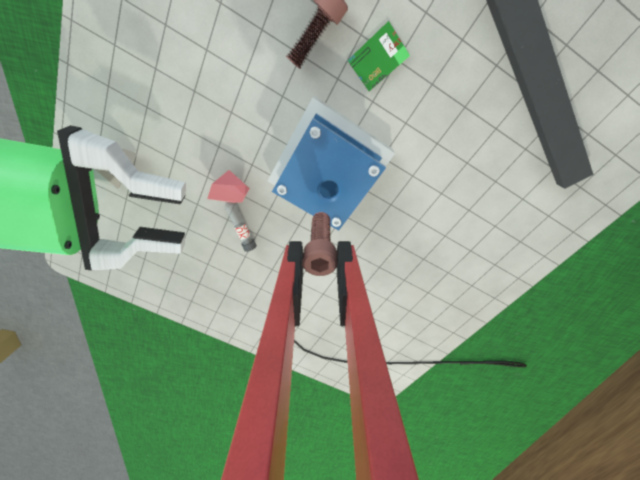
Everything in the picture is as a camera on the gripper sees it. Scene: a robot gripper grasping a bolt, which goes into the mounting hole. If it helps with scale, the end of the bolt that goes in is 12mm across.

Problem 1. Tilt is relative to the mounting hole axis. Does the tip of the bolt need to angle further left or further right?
Further right
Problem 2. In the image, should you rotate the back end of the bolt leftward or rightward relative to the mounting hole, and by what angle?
Leftward, 3.7°
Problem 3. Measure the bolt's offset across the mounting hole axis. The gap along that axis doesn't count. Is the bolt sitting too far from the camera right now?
Yes
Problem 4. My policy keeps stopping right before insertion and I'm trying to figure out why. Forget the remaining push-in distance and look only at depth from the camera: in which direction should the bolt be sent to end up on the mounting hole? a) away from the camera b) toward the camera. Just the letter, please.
b
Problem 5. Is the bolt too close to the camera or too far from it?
Too far
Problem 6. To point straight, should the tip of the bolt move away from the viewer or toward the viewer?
away
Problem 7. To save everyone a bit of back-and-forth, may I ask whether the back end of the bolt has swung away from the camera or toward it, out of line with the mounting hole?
Away
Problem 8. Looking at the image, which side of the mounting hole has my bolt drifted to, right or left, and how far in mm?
Left, 2.4 mm
